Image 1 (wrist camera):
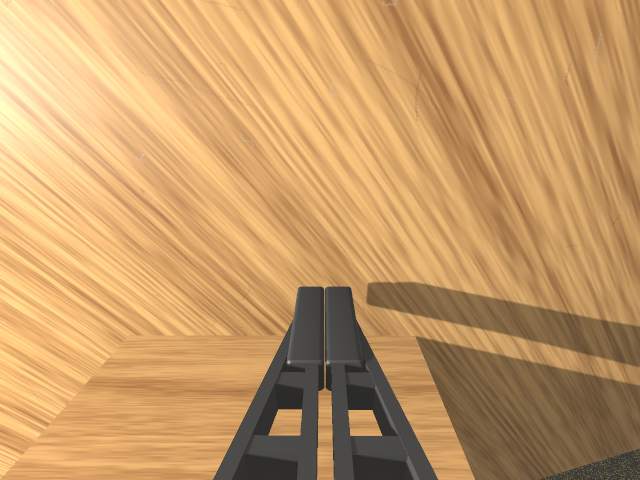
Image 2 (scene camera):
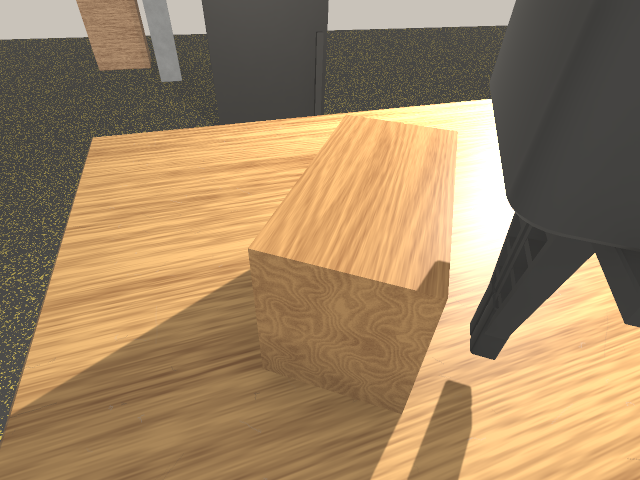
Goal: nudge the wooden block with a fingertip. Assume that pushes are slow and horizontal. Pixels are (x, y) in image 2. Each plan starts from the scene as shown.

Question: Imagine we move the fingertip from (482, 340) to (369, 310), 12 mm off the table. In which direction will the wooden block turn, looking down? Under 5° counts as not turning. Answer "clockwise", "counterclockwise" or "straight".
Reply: clockwise

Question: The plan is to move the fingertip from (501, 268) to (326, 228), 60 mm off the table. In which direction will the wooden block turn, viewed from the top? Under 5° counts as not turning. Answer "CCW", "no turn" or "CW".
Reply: CW

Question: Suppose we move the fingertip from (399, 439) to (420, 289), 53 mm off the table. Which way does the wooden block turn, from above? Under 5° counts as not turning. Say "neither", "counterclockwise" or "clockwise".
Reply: counterclockwise
